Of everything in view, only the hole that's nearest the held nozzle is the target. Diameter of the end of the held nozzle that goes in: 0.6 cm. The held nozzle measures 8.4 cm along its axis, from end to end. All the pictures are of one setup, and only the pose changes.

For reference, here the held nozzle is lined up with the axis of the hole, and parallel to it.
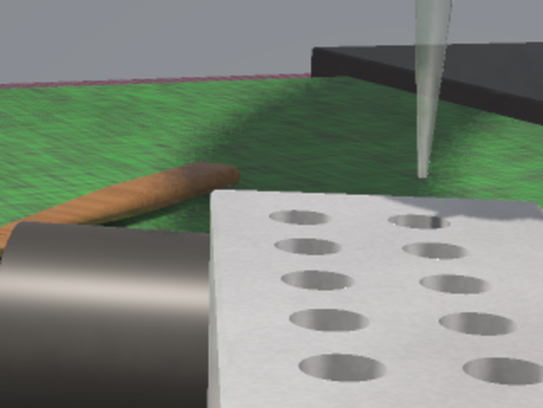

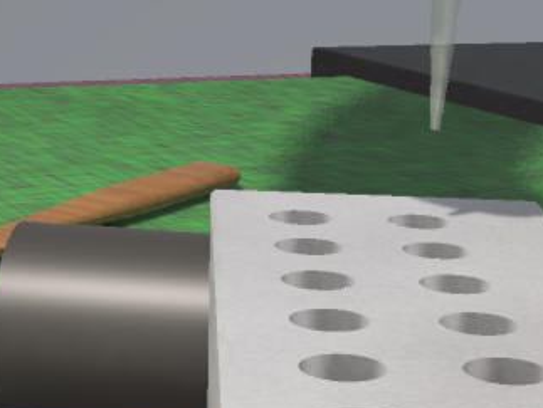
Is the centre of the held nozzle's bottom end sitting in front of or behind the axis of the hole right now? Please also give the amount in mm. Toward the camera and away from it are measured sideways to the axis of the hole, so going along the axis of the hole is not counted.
Behind, 1.0 mm
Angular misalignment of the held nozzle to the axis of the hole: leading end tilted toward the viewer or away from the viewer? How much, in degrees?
Toward, 0.5°
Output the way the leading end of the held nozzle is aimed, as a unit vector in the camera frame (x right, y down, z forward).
[-0.09, 0.92, 0.38]
